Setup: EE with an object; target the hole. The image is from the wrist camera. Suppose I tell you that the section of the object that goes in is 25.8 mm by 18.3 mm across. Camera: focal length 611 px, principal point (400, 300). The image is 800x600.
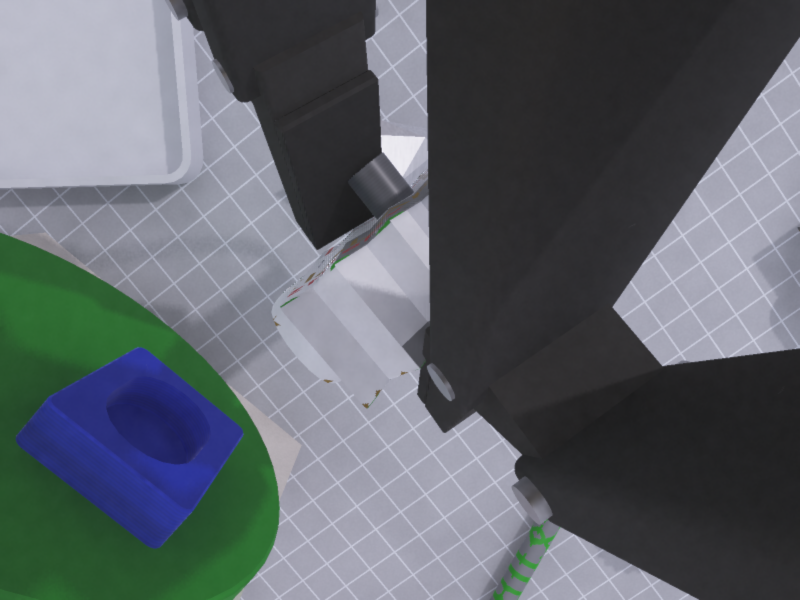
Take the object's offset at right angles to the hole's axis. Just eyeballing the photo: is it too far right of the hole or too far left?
It's too far right.

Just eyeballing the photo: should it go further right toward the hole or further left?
It should go further left.

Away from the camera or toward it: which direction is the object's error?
Toward the camera.

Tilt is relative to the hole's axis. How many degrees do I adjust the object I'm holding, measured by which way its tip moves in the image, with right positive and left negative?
10°

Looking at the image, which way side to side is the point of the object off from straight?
Left
